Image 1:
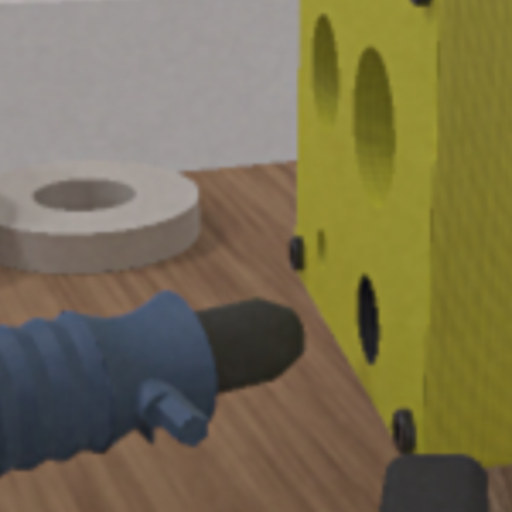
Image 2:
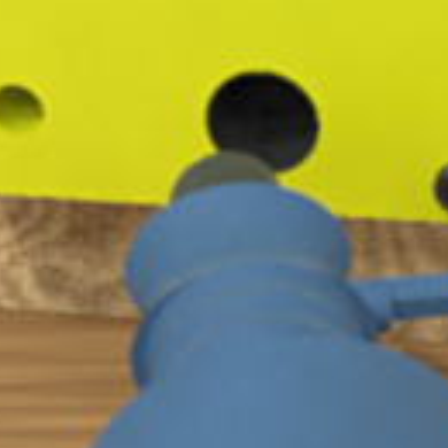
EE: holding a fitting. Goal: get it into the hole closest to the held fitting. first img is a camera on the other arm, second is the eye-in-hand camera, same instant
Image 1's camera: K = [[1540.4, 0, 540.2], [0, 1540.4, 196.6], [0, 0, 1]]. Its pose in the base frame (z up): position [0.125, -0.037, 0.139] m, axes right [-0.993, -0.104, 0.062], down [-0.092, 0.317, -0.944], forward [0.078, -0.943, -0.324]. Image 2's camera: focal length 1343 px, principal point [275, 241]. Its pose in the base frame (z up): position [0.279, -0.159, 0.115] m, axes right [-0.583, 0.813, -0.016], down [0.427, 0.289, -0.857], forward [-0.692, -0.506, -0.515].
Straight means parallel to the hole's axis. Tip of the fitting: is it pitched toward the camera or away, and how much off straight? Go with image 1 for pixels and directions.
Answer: Away, 15°

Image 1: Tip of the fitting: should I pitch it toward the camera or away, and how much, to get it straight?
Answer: Toward, 15°

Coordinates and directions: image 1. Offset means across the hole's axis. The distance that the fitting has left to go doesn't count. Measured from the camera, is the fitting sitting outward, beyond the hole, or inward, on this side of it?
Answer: Outward

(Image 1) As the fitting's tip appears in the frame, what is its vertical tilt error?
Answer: Tip tilted up

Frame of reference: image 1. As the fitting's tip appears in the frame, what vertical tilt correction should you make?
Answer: Tip tilted down
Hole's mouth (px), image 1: [367, 319]
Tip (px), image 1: [292, 332]
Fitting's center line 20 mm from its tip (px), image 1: [165, 362]
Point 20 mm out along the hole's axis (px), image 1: [231, 331]
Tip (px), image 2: [222, 182]
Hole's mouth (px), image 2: [262, 123]
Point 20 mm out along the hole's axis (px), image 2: [230, 208]
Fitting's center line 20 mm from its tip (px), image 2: [241, 281]
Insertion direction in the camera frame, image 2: [0.16, -0.51, 0.85]
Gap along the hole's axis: 1.1 cm
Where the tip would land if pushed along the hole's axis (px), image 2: [239, 140]
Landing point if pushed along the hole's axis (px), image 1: [362, 326]
